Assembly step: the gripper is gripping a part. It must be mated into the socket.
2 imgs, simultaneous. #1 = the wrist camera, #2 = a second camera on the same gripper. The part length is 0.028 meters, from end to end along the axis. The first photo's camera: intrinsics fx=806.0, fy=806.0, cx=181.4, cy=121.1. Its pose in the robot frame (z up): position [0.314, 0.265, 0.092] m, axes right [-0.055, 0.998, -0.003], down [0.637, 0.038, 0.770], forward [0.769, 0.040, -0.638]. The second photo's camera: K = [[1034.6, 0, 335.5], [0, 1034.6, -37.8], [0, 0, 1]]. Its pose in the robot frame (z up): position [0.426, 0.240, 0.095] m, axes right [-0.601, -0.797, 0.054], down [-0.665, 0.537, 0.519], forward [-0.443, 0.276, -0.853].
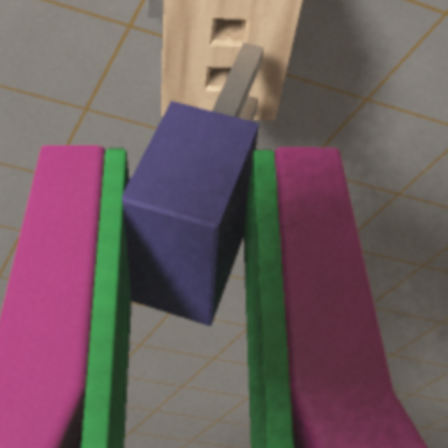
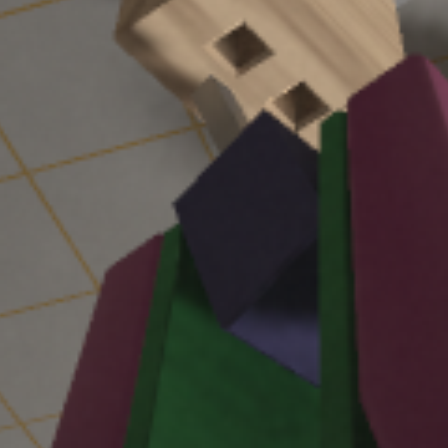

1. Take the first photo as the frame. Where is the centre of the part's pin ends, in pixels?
[250, 78]

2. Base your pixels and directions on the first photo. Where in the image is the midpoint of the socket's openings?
[226, 56]

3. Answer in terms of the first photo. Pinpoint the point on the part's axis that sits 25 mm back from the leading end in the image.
[178, 244]

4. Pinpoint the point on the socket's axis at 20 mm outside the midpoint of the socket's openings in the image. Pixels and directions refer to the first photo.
[232, 195]

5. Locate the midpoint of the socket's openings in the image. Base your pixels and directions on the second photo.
[269, 79]

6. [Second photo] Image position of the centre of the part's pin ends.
[243, 118]

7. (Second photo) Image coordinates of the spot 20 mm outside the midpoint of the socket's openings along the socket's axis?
[269, 255]

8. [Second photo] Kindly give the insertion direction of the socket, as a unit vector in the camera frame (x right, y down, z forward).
[-0.05, -0.52, 0.85]

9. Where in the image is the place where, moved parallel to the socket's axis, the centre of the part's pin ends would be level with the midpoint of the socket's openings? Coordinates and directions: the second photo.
[244, 93]

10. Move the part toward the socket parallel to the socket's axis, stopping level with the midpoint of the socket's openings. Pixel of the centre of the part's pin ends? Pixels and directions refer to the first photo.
[248, 58]

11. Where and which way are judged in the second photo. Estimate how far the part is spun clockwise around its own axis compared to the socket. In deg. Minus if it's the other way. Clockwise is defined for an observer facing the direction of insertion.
-3.3

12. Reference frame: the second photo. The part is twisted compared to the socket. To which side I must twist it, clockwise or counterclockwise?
Clockwise

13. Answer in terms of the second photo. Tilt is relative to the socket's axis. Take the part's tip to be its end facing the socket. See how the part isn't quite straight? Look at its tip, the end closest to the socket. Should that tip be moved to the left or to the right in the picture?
Right

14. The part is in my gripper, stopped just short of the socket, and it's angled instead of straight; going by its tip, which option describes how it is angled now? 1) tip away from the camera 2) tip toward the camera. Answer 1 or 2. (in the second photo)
1

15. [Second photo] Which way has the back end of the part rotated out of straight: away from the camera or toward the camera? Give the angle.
Toward the camera, 10.4°

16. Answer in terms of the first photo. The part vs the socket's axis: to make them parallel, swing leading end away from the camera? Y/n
no

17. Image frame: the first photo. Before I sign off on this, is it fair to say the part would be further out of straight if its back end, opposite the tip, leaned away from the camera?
No

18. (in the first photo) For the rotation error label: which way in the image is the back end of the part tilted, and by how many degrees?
Left, 18.7°

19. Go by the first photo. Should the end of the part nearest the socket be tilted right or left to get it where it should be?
left
